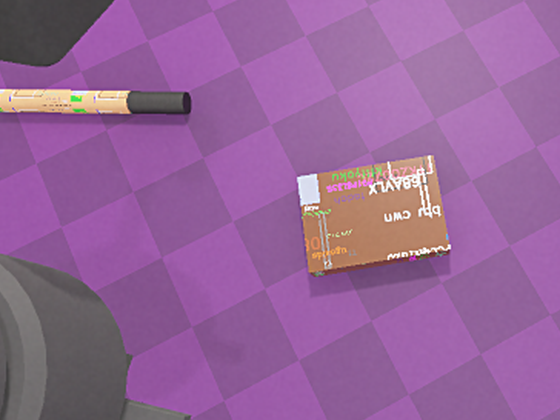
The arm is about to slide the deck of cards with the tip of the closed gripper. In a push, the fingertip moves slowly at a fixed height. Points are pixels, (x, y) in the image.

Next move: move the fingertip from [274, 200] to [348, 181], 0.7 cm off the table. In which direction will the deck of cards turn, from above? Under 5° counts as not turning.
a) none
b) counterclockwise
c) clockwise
c
